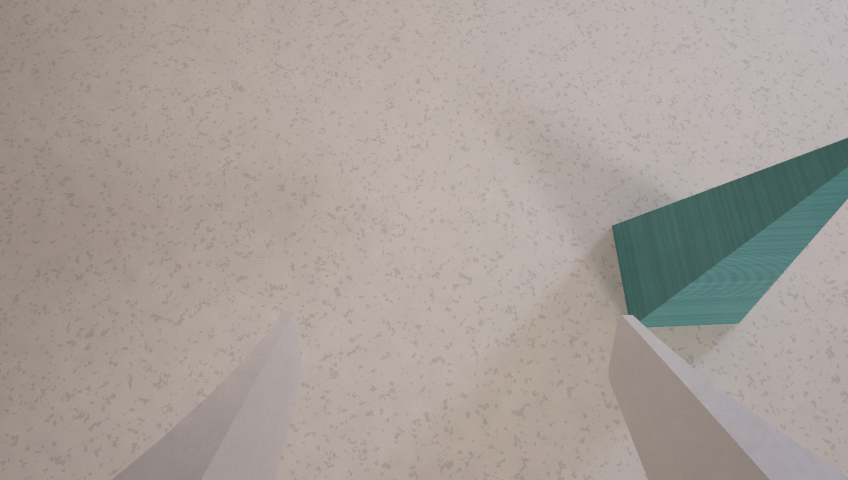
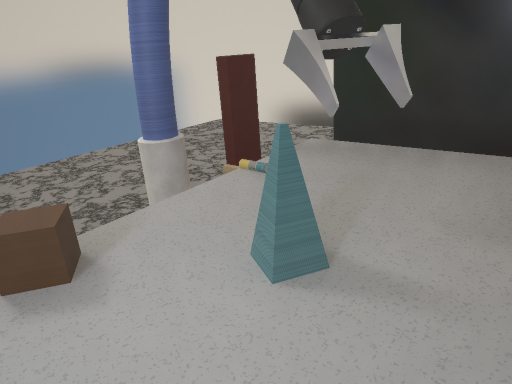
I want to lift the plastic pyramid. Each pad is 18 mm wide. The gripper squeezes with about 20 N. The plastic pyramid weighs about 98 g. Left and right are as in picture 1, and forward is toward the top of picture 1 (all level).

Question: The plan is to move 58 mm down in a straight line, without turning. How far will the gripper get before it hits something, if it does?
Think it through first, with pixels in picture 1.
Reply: Path of the gripper's tip: (456, 343) to (443, 372)
Height above the table: 109 mm to 51 mm
Nothing is in the way.
Answer: All the way
